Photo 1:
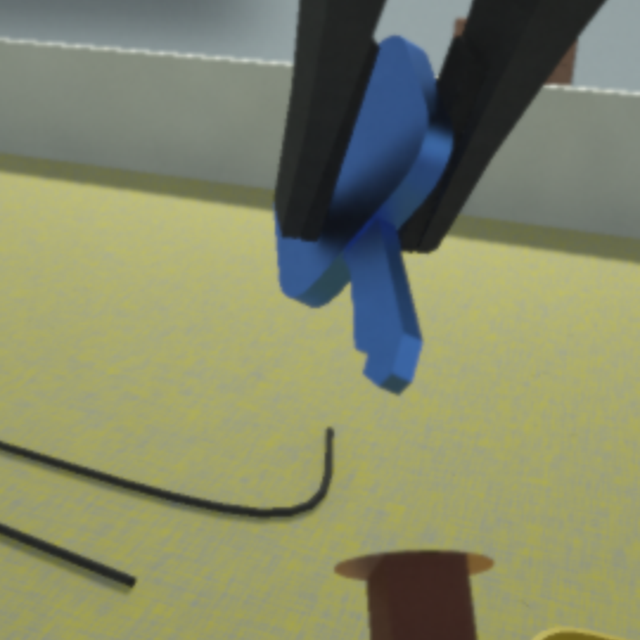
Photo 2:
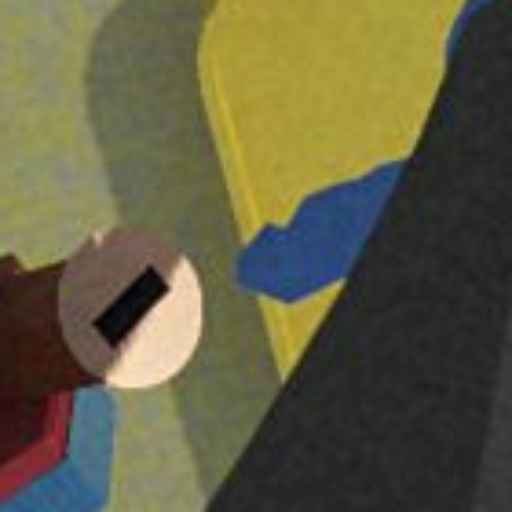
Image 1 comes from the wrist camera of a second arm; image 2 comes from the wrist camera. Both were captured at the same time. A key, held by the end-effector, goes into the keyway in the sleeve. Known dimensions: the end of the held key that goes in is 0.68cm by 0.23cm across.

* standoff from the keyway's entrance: 15.5 mm
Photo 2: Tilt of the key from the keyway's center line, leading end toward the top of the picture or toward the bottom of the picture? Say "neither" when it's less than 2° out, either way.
down
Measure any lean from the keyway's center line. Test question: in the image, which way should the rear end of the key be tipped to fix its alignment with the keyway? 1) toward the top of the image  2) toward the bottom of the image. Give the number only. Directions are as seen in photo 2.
2
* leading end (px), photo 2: (246, 275)
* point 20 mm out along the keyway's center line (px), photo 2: (283, 265)
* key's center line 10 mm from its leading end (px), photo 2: (353, 222)
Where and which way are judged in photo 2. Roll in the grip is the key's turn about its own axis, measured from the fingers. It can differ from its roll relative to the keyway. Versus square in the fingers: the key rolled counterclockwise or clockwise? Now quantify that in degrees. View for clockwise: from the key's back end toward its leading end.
19.3° counterclockwise
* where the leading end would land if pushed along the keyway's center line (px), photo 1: (413, 567)
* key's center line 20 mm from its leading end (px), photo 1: (367, 243)
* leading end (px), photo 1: (395, 384)
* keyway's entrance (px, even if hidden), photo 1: (413, 567)
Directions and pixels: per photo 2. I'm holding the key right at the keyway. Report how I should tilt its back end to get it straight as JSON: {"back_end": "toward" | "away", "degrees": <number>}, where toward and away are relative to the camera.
{"back_end": "toward", "degrees": 19.1}
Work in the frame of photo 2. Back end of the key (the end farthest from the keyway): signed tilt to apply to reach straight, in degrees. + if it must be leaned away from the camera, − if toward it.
-19.1°
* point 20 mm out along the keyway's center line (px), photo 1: (390, 339)
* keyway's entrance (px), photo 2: (131, 306)
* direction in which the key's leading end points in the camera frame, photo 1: [0.01, 0.62, -0.79]
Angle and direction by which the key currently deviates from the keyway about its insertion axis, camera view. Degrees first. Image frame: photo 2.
30.9° counterclockwise
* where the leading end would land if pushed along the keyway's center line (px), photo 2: (131, 306)
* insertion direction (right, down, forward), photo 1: [0.01, 0.86, -0.51]
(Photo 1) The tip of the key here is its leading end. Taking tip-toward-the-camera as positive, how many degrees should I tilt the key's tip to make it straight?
-21.1 degrees
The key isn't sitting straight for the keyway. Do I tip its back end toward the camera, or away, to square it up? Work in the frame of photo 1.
Toward
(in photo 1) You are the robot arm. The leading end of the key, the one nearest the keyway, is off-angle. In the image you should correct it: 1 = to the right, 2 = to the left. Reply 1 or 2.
2
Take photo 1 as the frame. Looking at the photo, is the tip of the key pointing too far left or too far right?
It's pointing too far right.
